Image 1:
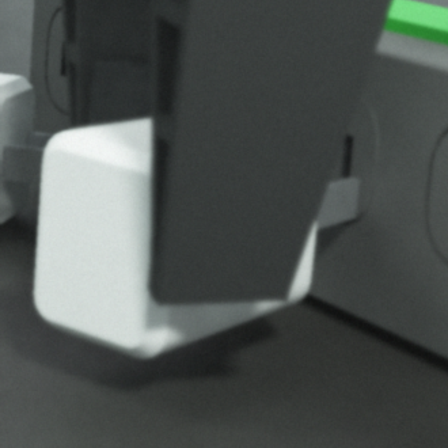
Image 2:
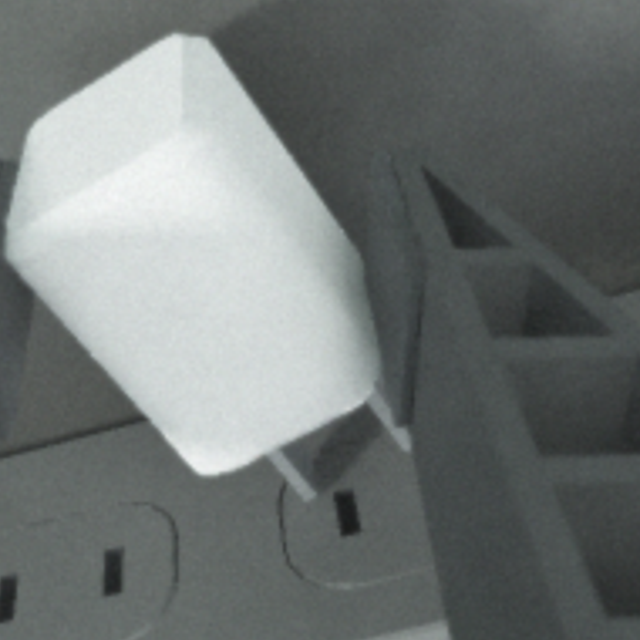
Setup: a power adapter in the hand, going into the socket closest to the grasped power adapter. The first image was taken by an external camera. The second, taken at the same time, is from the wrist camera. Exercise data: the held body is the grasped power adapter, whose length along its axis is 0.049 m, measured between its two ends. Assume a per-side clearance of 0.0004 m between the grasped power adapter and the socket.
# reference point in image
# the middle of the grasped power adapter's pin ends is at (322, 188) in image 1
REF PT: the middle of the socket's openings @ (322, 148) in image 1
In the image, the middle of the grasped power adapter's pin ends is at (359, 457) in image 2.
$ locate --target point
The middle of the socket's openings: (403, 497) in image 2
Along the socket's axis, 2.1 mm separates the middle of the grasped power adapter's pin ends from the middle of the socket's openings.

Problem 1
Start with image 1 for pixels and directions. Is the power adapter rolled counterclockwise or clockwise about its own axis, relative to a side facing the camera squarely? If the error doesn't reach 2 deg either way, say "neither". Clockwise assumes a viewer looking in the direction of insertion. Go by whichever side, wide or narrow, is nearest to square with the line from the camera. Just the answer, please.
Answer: Clockwise
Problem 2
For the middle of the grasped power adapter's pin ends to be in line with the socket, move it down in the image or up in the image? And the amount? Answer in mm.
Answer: 6 mm up
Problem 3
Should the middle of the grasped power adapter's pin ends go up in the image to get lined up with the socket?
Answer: Yes
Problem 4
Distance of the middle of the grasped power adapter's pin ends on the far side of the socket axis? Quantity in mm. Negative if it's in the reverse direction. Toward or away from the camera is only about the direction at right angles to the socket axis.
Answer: -2
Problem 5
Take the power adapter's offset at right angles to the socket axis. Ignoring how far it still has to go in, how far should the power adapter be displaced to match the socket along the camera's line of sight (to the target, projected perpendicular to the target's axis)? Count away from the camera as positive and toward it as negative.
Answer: +2 mm
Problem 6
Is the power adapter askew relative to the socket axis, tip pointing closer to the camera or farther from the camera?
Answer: Farther
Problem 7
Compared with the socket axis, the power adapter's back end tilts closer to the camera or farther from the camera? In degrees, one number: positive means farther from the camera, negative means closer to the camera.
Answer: -16
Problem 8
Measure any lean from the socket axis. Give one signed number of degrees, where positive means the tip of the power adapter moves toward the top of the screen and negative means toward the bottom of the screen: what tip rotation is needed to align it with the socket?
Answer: -5
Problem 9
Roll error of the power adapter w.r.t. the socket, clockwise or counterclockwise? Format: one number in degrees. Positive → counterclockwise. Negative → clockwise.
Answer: -1
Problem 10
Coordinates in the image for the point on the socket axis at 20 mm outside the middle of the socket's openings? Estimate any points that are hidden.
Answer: (216, 154)
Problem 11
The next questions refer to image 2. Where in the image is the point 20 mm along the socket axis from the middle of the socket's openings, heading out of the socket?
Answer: (362, 358)
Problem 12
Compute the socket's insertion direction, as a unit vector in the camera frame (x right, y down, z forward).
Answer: [0.28, 0.80, 0.54]
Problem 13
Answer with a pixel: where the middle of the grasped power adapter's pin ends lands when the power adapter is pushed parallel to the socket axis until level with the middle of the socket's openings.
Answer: (363, 470)
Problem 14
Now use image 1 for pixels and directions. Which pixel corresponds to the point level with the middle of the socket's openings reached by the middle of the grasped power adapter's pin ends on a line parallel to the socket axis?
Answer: (332, 187)
